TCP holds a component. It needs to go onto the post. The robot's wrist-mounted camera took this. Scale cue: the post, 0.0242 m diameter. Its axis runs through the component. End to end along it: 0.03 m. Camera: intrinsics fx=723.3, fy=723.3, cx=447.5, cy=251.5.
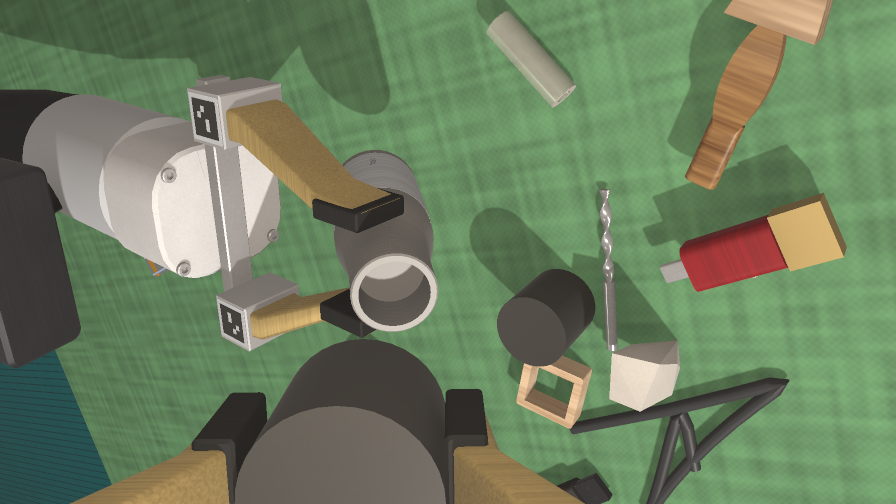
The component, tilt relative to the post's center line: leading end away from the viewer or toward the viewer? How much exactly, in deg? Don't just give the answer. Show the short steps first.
Leading end at [365, 416]
20 mm back along its center line: [350, 470]
If it were straight, that would be at [371, 495]
The difference has a component of 25.4 px toward the viewer
At about 5.05 px/mm, that's 25.4 / 5.05 = 5.0 mm
Its tail end leans asin(5.0 / 20) = 14° that way, so its leading end points away from the viewer
Final answer: 14 deg away
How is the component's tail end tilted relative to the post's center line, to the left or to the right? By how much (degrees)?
8 deg left
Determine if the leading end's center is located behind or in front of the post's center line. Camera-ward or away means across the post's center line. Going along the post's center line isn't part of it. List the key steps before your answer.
Leading end at [365, 416], post at [394, 294]
Gap along the axis ≈ 68.1 mm
Pushed straight on, it lands at [352, 259]
Its miss has a component of 40.9 px toward the viewer
Scale that way ≈ 3.33 px/mm
Offset = 40.9 / 3.33 = 12.3 mm
Final answer: in front
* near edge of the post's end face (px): [389, 256]
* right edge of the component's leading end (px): [446, 407]
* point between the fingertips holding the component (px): [358, 447]
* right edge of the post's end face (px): [436, 288]
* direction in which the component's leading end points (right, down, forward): [0.00, -0.18, 0.98]
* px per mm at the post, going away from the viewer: 3.2
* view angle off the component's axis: 24 deg
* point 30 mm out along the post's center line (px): [405, 352]
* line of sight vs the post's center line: 28 deg
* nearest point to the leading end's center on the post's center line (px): [426, 460]
